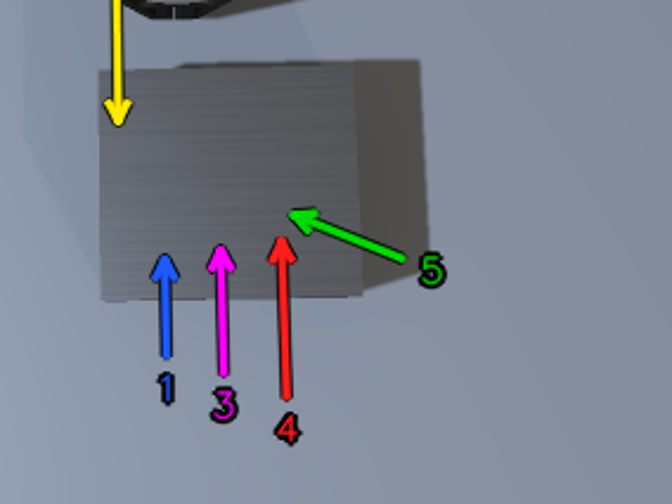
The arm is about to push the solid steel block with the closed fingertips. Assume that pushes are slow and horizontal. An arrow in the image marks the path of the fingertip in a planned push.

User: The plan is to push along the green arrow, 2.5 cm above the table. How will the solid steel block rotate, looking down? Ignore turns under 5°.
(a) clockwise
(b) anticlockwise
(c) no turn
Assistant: c
